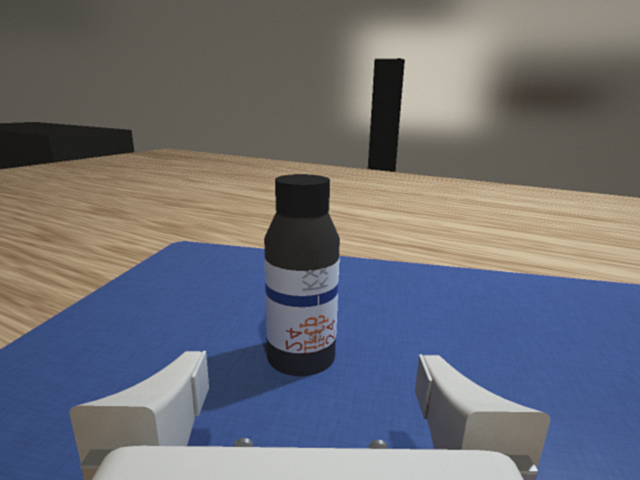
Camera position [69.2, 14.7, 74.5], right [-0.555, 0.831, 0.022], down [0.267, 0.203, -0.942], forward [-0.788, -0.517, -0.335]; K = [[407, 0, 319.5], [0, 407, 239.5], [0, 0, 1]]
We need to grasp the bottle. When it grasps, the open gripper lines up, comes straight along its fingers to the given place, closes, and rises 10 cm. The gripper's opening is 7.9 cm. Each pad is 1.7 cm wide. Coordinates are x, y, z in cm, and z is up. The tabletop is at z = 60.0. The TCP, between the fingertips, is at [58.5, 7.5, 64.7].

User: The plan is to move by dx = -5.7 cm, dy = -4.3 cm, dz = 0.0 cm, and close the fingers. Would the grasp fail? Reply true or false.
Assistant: false

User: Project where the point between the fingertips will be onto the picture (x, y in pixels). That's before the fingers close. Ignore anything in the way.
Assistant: [307, 287]

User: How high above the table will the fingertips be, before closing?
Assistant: 4.7 cm

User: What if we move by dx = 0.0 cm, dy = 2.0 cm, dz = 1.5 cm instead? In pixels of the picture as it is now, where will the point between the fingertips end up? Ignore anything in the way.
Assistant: [360, 356]

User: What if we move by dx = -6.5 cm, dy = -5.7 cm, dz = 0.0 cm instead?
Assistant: [295, 275]

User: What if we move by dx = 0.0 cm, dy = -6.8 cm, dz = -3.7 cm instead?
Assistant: [198, 382]

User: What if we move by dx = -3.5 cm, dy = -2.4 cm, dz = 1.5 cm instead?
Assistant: [313, 285]

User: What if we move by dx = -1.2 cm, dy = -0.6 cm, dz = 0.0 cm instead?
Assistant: [317, 350]

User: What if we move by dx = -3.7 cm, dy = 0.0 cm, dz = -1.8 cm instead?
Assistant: [356, 361]

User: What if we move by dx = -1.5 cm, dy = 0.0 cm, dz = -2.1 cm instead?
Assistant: [331, 394]

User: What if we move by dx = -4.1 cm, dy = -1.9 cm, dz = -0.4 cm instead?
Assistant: [328, 319]
